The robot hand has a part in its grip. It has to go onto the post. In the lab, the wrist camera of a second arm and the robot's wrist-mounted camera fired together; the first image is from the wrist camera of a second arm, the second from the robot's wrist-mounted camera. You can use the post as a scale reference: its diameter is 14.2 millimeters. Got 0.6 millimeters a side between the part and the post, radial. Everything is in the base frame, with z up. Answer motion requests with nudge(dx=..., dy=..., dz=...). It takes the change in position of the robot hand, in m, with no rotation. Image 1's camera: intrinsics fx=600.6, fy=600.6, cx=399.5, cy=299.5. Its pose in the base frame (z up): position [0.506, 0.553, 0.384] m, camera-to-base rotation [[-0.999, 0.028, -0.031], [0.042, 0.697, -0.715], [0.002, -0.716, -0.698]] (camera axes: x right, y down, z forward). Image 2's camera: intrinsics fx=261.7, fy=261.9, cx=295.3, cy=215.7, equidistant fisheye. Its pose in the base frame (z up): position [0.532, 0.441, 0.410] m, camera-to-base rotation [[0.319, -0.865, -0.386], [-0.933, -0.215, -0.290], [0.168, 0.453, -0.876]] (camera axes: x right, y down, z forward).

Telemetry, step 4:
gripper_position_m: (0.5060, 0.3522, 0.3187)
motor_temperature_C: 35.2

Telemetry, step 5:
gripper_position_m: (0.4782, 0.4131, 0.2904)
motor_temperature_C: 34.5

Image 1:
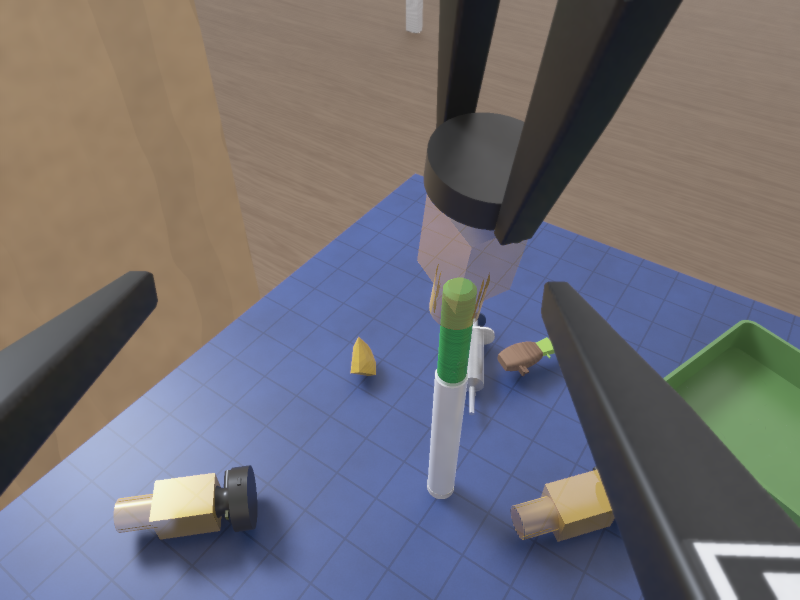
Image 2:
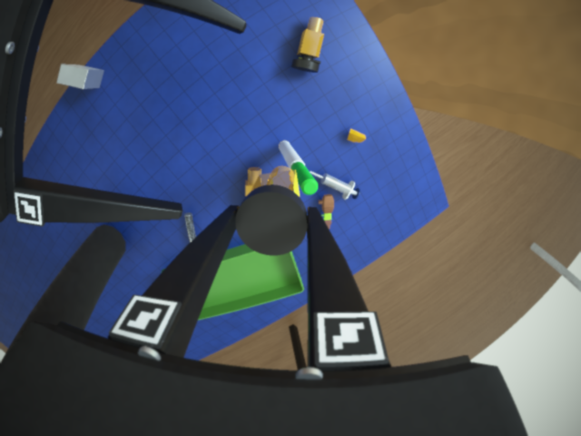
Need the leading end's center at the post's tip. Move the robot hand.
nudge(dx=-0.0064, dy=-0.0278, dz=-0.0147)
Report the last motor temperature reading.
34.5 C
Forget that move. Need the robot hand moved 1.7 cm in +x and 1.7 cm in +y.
nudge(dx=0.0170, dy=0.0170, dz=0.0000)
